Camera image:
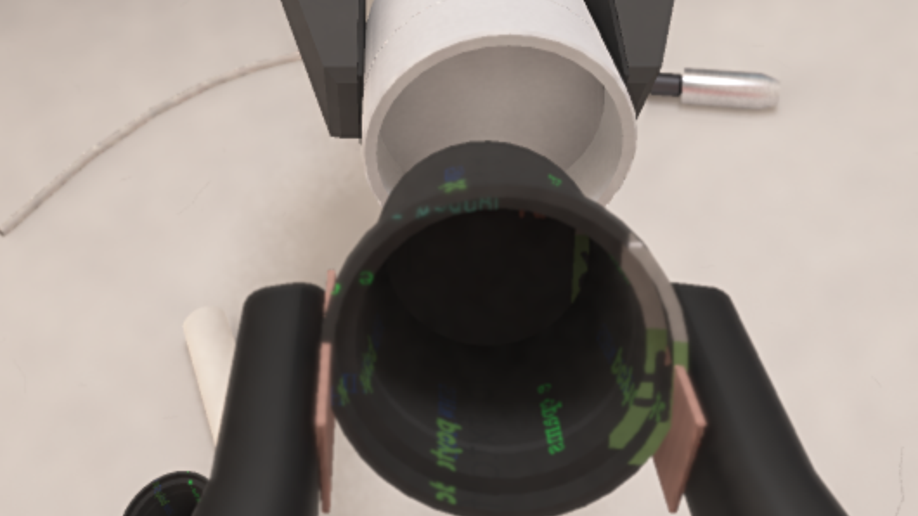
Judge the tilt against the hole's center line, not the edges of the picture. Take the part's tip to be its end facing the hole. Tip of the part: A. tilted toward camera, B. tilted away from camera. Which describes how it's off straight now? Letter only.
B
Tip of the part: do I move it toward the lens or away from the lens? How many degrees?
Toward the lens, 22.0°
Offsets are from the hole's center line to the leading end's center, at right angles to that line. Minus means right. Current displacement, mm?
3 mm
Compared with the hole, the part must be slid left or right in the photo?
Right
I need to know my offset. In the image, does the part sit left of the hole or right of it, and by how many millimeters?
Left of it, 3 mm
